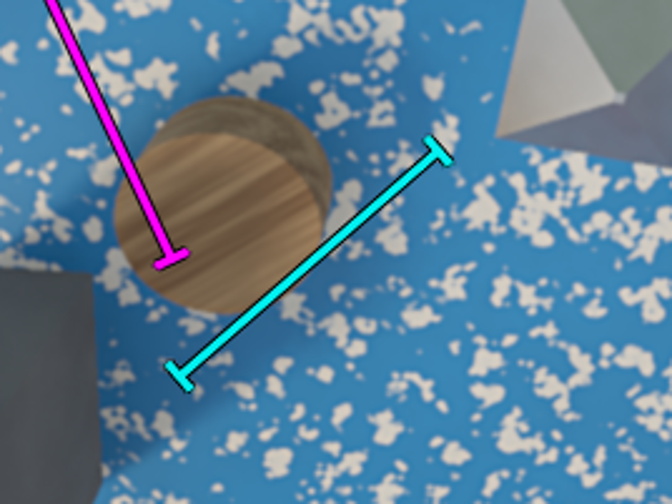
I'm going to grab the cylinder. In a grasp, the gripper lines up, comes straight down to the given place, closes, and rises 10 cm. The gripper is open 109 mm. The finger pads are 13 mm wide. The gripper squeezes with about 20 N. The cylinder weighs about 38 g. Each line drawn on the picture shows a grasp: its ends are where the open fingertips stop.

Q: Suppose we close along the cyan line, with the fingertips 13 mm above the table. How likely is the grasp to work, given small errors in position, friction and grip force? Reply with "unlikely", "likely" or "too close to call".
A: unlikely
